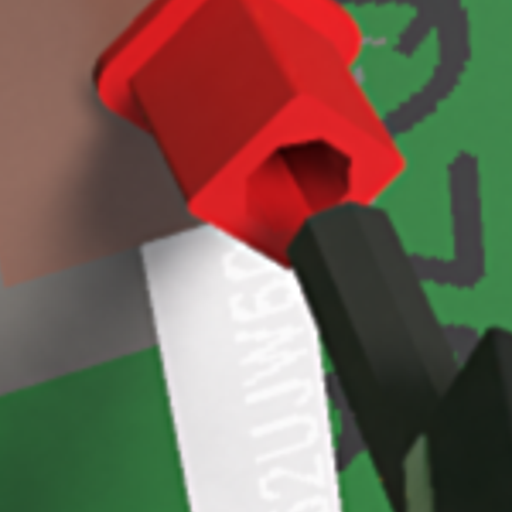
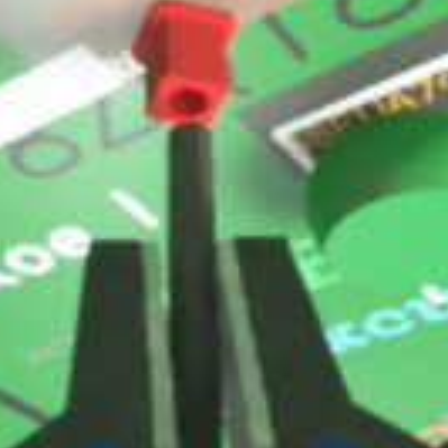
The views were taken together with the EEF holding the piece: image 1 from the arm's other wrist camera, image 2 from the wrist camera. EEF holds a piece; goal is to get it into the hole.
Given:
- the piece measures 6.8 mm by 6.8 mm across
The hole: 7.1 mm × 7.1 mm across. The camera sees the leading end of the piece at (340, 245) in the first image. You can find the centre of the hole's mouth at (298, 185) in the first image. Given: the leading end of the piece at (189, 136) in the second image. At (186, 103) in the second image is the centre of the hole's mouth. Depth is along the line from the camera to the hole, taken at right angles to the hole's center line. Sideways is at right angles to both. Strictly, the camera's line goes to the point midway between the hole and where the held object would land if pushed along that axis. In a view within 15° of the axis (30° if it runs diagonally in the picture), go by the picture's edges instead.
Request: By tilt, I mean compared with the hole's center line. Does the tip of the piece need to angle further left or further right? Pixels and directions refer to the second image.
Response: Further left

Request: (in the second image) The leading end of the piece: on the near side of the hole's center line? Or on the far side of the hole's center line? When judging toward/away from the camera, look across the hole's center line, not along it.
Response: Far side

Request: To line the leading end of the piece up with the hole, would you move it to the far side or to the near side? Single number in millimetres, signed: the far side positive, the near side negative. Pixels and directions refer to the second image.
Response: -1

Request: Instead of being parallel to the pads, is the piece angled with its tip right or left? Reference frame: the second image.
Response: Right

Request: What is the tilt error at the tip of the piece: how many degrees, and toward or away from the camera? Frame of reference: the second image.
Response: 4° away from the camera
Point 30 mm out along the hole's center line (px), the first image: (476, 510)
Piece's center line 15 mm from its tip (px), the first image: (413, 408)
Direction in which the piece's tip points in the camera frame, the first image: [-0.29, -0.61, 0.73]
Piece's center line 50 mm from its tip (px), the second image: (194, 437)
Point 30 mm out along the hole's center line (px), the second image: (195, 265)
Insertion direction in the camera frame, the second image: [-0.01, -0.77, 0.64]
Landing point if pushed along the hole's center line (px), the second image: (187, 106)
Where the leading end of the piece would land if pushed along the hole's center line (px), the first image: (307, 185)
